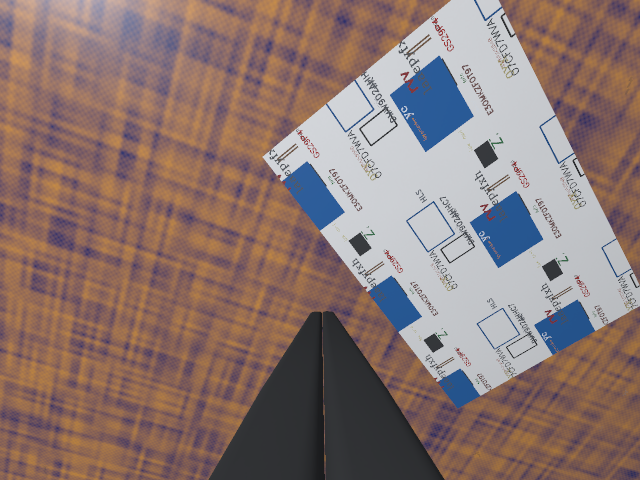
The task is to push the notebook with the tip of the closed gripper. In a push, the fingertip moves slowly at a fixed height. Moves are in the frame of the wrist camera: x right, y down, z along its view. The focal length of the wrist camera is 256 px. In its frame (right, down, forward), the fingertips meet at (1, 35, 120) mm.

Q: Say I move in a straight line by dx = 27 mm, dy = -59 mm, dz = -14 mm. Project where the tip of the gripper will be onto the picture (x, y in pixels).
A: (387, 183)

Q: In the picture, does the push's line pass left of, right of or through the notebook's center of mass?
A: Left of it

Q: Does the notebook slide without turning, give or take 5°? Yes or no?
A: No
